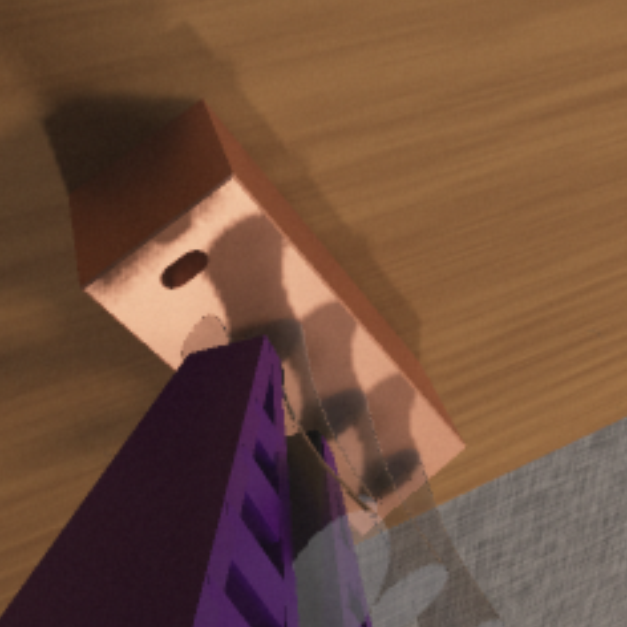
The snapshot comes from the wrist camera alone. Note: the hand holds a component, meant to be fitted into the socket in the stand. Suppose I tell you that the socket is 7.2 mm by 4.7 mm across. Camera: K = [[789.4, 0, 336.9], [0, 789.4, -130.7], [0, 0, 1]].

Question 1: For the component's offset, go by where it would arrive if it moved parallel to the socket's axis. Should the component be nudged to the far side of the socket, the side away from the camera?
No

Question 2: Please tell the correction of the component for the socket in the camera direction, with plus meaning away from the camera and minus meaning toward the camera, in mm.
-1.1 mm

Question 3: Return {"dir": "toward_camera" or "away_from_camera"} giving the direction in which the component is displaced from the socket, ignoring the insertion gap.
{"dir": "away_from_camera"}

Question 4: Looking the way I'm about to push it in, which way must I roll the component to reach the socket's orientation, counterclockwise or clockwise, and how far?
Clockwise, 14°.

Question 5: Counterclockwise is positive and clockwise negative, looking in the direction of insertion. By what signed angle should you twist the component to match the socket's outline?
-14°

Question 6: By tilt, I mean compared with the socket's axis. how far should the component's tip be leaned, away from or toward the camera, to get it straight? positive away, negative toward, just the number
-16°

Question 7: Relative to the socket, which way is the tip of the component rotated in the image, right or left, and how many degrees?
Left, 7 degrees

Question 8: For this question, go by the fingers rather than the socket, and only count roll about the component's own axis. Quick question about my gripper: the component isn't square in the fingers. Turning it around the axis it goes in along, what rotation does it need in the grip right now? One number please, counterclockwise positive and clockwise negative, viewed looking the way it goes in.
-22°

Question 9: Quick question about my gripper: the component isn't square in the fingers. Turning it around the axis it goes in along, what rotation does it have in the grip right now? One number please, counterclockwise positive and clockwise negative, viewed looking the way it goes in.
22°
